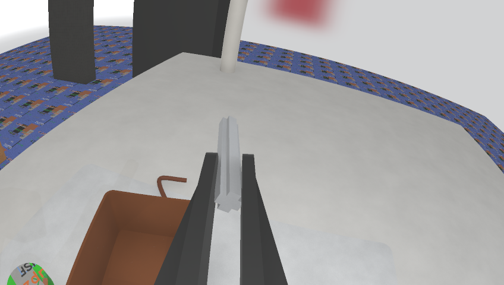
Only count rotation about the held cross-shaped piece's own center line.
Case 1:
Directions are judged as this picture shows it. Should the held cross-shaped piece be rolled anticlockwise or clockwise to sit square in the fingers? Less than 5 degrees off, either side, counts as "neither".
anticlockwise
